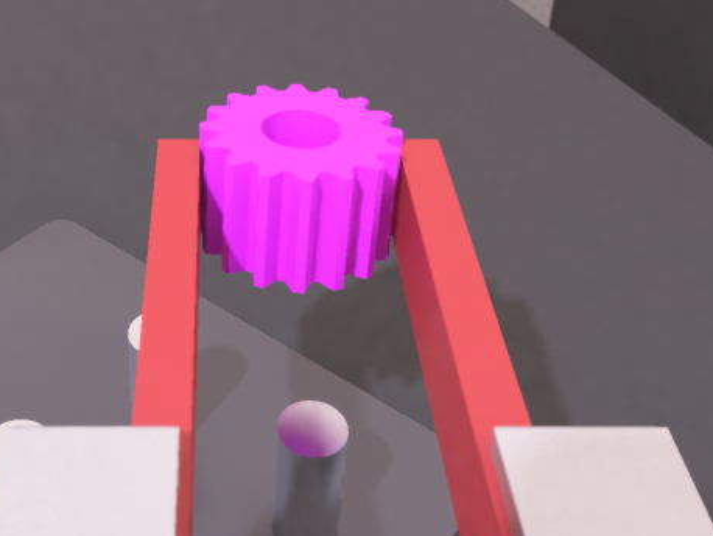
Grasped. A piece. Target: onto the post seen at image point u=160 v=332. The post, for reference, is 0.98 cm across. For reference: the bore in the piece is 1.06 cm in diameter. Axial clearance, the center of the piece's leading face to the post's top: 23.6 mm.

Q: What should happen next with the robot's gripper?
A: Tilt the piece's top 4 deg toward the camera, pivoting on its leading end. Shift the piece 19.3 mm left and 5.2 mm away from the camera. Then push it straight on.
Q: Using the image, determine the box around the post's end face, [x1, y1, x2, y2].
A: [128, 310, 191, 355]
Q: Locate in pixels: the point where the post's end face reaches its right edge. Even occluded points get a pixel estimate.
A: (191, 332)
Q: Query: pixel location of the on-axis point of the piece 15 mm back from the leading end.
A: (300, 137)
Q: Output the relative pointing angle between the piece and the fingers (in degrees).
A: 96 deg
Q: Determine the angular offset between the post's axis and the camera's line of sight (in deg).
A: 46 deg
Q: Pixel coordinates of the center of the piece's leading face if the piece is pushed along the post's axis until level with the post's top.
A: (286, 359)
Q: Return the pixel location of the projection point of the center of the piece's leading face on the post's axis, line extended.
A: (156, 207)
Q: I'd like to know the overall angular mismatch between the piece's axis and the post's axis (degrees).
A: 4 deg
